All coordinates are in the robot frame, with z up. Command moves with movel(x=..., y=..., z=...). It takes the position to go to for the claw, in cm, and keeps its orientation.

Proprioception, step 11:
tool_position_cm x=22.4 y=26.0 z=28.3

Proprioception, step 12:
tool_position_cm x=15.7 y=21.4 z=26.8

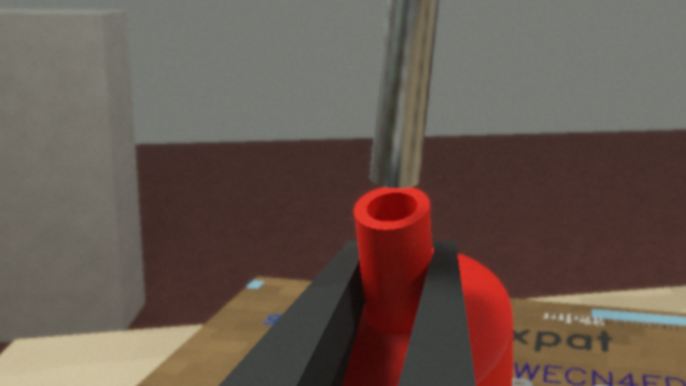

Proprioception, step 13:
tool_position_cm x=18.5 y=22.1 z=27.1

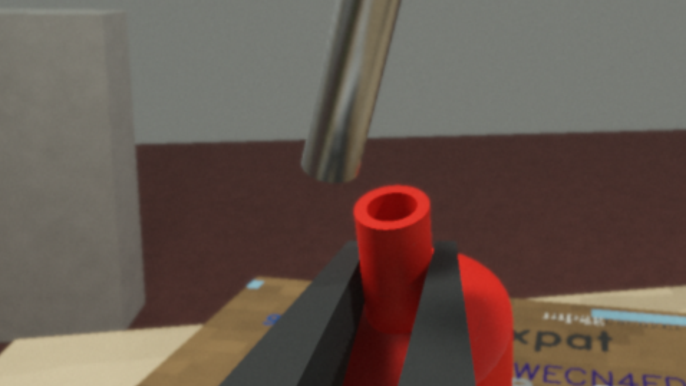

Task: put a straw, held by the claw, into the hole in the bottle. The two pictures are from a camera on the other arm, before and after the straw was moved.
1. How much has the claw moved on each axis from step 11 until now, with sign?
x=-3.9 y=-3.9 z=-1.2

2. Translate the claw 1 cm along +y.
movel(x=18.5, y=23.1, z=27.1)
